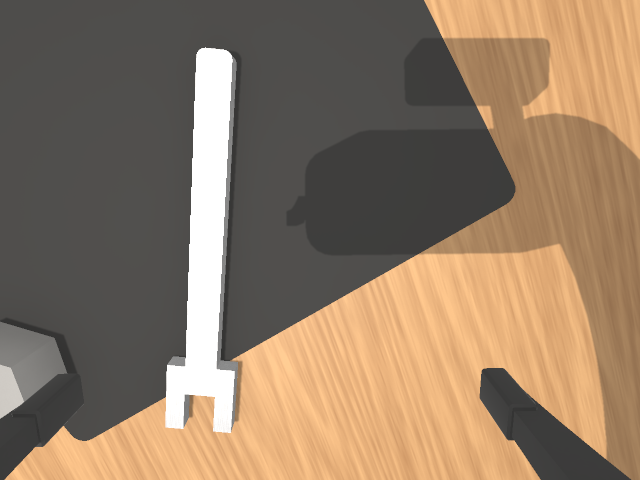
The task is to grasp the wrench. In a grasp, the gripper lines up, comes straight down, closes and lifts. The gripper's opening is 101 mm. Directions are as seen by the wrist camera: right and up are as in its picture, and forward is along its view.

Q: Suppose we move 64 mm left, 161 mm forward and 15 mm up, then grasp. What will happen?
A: It's held firmly, and lifts cleanly.
